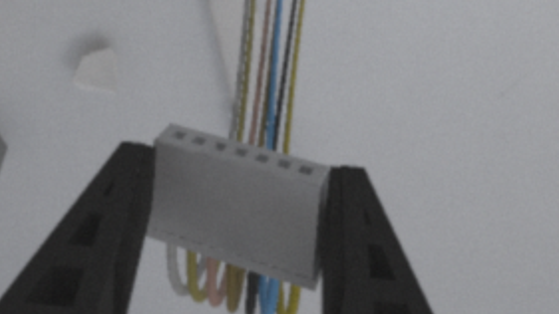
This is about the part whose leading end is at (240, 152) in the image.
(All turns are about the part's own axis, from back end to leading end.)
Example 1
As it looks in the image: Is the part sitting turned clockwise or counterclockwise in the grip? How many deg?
clockwise, 18 deg
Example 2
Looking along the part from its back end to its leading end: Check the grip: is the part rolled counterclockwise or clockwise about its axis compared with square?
counterclockwise
